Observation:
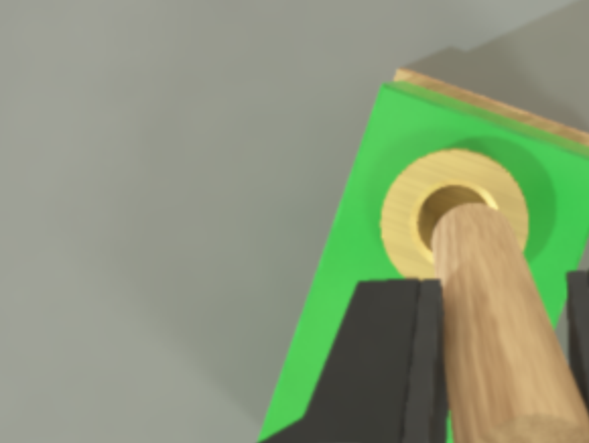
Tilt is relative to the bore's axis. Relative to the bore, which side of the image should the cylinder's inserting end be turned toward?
Right
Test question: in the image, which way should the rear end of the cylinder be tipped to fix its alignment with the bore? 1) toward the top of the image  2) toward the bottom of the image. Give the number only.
1
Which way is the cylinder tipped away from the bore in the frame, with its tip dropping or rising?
rising
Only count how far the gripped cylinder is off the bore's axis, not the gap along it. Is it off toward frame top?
Yes
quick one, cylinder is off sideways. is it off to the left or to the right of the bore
to the right
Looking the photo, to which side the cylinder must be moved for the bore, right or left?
Left
